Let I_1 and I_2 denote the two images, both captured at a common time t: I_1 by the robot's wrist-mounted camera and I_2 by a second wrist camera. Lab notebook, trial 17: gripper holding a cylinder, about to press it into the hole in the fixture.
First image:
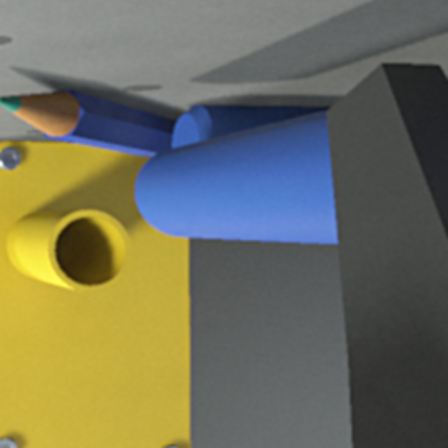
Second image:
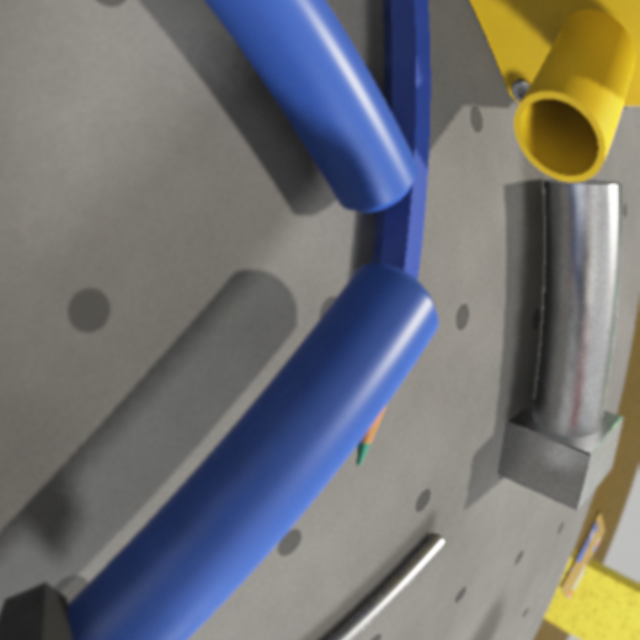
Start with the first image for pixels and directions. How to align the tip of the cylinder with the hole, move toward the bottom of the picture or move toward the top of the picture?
down
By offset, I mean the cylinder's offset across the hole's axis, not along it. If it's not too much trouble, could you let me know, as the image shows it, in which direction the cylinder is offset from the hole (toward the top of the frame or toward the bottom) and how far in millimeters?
Toward the top of the frame, 11.9 mm
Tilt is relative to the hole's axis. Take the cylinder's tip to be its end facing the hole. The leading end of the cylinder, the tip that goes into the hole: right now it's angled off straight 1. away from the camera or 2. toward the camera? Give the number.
1
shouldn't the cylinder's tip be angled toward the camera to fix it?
yes
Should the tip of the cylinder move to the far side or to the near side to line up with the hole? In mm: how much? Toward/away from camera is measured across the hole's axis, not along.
0.2 mm to the near side
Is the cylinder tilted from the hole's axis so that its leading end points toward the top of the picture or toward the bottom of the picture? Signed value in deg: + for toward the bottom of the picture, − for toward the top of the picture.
0.2
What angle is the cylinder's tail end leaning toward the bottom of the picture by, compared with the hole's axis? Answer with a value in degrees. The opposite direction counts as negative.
-0.2
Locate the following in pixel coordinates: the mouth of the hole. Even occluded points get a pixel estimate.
(89, 251)
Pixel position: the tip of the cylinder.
(177, 192)
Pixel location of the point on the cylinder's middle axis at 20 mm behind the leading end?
(232, 187)
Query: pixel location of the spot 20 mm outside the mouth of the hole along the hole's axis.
(123, 255)
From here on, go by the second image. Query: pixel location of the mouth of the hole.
(559, 138)
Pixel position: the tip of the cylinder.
(401, 292)
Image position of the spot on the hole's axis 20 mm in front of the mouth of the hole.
(526, 203)
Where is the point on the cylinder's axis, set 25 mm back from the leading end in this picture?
(306, 422)
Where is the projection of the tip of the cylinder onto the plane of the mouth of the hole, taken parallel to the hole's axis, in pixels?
(505, 138)
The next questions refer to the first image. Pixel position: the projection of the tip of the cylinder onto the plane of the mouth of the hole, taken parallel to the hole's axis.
(90, 199)
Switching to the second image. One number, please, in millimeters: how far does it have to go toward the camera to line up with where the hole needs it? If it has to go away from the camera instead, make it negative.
+7.9 mm
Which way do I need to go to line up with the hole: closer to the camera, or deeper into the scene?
Closer to the camera.
